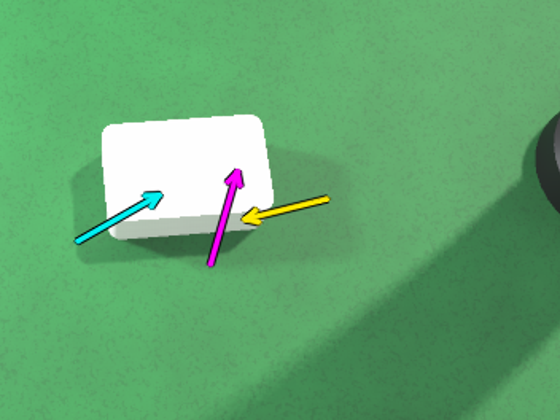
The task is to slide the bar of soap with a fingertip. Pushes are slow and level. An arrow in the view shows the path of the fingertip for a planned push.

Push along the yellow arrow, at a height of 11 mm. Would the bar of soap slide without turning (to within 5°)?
No
